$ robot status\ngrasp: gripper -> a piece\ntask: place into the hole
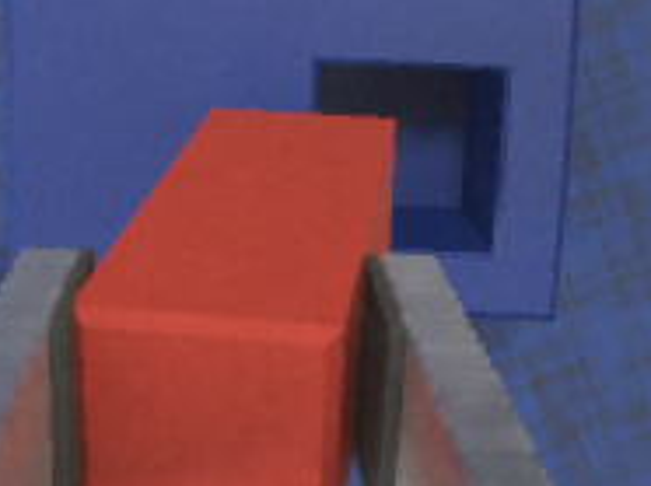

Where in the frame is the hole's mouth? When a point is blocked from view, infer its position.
(408, 160)

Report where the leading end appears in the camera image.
(302, 197)

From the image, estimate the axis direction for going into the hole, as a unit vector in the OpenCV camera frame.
[0.10, -0.34, 0.93]

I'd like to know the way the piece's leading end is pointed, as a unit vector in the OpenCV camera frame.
[0.27, -0.44, 0.86]

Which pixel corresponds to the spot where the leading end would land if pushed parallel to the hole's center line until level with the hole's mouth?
(299, 181)

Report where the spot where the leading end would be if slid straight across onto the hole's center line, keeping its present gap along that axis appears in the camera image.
(418, 175)

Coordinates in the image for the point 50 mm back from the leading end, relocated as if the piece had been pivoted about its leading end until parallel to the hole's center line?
(331, 324)

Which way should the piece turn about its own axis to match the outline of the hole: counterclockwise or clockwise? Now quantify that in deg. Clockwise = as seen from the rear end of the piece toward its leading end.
Clockwise, 1 degree

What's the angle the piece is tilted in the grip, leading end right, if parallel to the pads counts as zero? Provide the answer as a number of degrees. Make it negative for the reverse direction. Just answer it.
10

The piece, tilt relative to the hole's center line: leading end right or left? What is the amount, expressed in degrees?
Right, 10 degrees

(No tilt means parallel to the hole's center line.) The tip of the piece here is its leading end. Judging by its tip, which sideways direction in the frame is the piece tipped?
Right

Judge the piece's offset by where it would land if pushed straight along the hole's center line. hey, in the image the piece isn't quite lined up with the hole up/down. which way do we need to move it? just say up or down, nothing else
up

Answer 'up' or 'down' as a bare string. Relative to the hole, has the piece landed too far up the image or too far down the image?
down

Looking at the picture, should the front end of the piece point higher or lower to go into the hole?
lower

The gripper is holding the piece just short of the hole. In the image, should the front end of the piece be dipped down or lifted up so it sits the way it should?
down

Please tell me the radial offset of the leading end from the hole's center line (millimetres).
14 mm
